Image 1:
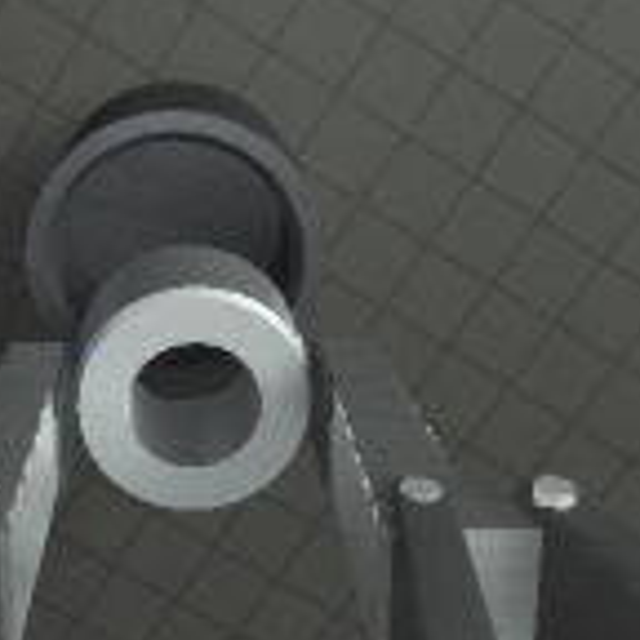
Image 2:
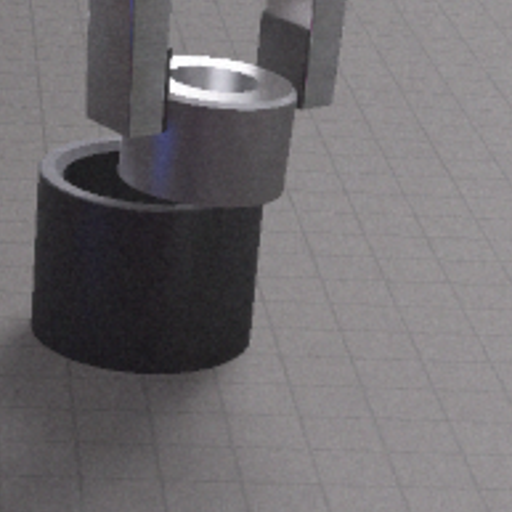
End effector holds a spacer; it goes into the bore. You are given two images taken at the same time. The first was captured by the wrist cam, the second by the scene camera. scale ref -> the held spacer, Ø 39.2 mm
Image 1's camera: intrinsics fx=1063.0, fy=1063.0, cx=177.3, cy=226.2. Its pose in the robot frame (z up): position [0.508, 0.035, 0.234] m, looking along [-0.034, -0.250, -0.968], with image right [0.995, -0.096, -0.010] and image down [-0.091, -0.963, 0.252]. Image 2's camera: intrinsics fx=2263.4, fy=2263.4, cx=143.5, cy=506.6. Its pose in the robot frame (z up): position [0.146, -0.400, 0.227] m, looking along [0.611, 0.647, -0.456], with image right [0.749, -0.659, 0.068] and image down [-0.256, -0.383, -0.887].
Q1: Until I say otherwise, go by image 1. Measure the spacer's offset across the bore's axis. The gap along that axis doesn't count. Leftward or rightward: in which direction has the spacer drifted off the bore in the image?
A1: Rightward

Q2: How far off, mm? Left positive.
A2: -2.7 mm

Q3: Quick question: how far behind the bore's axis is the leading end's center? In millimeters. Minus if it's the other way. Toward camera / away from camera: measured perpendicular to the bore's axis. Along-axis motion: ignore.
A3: 15.9

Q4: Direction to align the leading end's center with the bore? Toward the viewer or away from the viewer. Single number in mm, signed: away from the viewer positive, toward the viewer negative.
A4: -15.9

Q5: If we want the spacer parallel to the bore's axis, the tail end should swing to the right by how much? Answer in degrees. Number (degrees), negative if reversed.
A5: -3
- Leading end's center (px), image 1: [187, 349]
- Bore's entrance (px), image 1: [174, 260]
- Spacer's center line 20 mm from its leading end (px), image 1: [193, 395]
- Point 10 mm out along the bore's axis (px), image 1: [173, 277]
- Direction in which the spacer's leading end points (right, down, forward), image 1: [-0.04, -0.26, 0.96]
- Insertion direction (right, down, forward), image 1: [0.01, -0.25, 0.97]
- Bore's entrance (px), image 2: [152, 171]
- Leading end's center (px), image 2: [200, 179]
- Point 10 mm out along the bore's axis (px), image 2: [155, 131]
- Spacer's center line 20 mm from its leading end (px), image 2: [211, 96]
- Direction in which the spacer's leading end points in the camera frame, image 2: [-0.11, 0.89, 0.44]
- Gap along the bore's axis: 2.7 mm
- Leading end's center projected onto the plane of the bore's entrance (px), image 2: [200, 190]
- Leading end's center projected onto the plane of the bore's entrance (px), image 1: [187, 343]

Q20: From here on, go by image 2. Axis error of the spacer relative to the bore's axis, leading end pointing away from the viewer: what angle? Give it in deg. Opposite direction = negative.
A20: -1
